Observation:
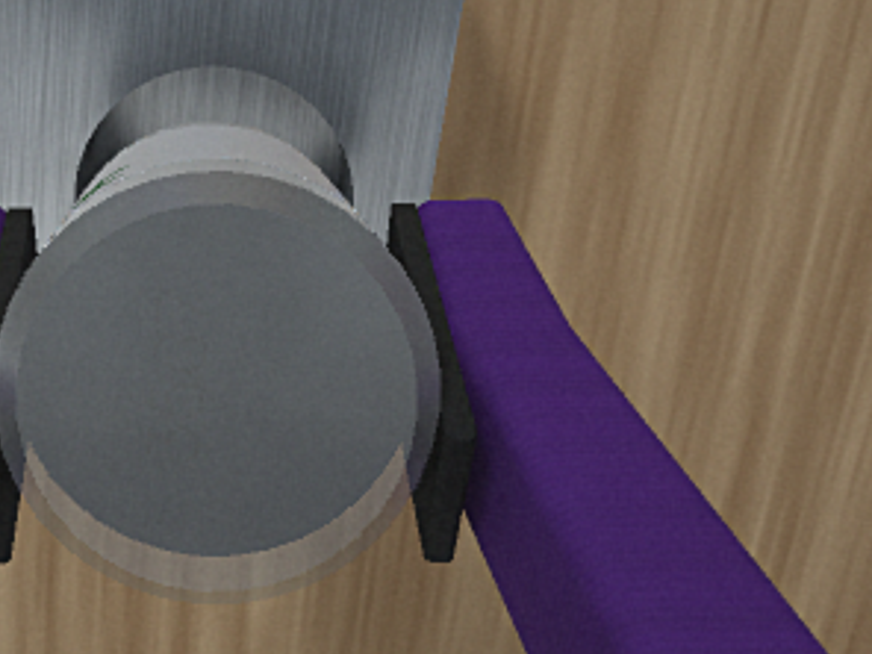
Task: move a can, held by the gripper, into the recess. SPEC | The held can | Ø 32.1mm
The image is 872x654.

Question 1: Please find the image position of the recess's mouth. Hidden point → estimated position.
(213, 203)
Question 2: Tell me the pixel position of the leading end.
(210, 262)
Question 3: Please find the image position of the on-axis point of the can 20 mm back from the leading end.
(211, 303)
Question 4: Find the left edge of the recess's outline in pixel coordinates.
(74, 193)
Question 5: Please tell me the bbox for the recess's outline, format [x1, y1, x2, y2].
[74, 66, 353, 330]
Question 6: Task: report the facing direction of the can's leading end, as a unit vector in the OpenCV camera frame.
[0.03, -0.14, 0.99]
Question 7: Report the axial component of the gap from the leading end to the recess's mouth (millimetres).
16.2
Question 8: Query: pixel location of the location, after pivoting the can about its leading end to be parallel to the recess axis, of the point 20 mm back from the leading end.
(204, 339)
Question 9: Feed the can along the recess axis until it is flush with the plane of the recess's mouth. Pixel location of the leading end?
(213, 213)
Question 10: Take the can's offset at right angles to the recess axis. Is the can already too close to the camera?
No
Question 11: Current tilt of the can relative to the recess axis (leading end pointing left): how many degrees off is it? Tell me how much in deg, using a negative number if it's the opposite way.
1
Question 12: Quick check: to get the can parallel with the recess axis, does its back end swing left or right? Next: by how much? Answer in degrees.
1° left
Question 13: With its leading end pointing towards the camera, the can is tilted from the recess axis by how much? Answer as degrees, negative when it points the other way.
-11
